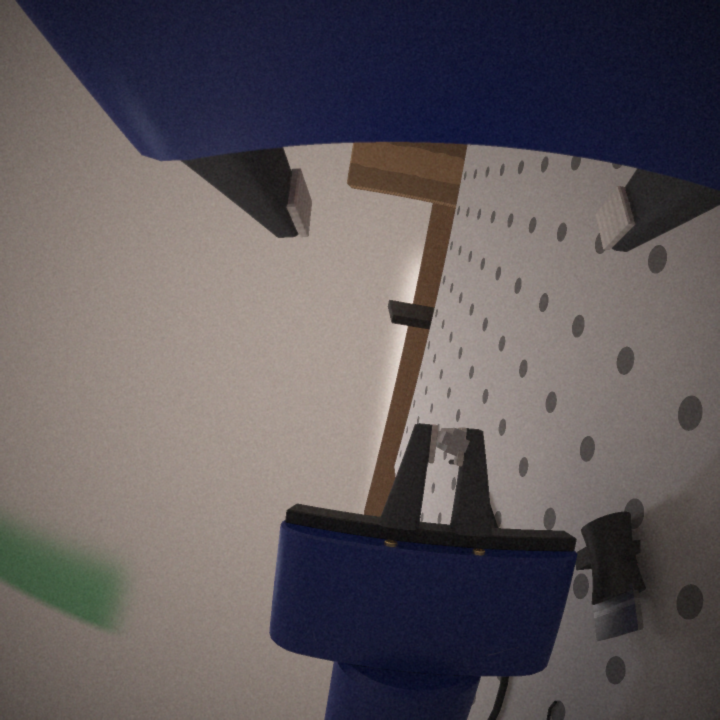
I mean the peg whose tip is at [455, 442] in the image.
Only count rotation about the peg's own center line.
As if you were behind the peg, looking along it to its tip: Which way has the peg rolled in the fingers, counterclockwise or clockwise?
Counterclockwise
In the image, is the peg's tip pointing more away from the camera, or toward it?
Toward
